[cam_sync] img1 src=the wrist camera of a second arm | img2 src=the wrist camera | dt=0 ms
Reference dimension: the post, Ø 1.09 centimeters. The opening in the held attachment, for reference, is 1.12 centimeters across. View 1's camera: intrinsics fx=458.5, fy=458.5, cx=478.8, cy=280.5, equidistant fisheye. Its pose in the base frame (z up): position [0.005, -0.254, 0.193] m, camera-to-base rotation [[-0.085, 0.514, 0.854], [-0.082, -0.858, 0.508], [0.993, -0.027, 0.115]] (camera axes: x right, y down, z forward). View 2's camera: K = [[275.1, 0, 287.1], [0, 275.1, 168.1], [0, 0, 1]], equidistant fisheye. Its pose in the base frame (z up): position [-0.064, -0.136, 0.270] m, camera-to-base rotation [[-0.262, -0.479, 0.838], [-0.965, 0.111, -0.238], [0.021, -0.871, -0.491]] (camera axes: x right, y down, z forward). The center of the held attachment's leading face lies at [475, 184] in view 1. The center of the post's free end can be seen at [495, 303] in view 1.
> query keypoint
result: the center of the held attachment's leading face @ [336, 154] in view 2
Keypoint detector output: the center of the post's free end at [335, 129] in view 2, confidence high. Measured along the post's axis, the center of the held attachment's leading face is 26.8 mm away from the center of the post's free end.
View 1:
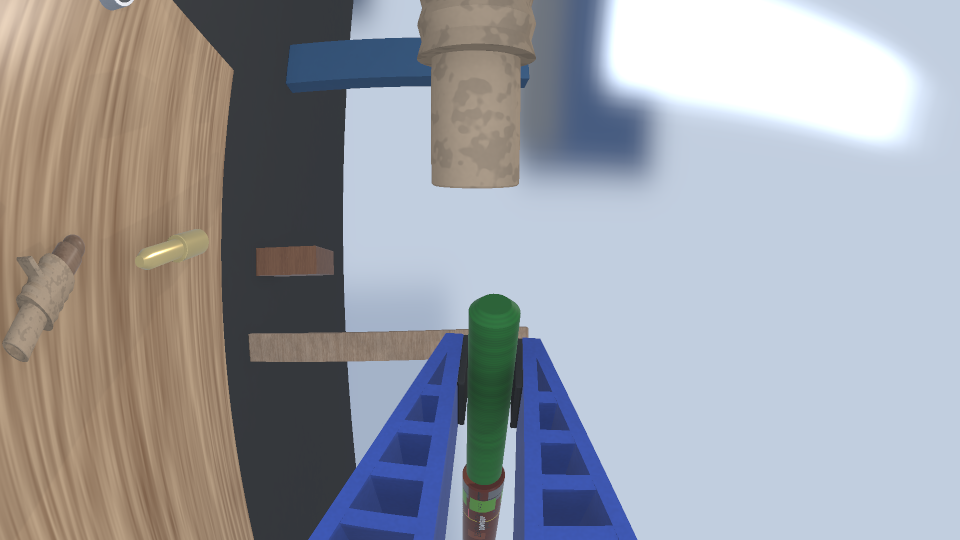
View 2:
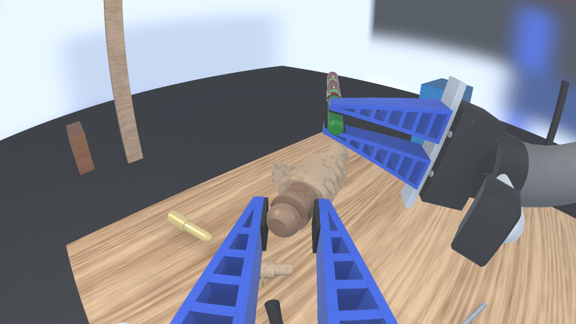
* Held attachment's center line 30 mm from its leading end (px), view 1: [476, 13]
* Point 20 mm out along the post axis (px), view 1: [500, 217]
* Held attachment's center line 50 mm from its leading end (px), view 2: [300, 199]
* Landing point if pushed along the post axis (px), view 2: [335, 135]
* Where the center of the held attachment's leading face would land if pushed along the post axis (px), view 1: [472, 306]
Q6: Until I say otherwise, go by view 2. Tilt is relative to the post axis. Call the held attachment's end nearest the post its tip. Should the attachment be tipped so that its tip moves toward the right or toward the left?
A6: Its tip should move toward the left.
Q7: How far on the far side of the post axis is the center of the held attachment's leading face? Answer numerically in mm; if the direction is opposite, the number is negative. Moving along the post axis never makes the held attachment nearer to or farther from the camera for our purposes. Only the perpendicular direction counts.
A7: 5
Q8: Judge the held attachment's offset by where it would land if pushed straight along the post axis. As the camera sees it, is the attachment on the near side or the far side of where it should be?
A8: the far side
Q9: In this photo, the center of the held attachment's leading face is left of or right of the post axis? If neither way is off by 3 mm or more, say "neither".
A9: neither
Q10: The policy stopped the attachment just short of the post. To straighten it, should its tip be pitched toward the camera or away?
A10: Its tip should be pitched toward the camera.
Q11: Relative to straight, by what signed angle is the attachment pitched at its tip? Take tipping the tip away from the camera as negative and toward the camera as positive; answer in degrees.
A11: -3.7°
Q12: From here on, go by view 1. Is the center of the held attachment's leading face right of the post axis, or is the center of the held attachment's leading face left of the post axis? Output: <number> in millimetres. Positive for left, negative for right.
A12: 5
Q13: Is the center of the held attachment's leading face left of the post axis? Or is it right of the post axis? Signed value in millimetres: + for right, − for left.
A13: -5
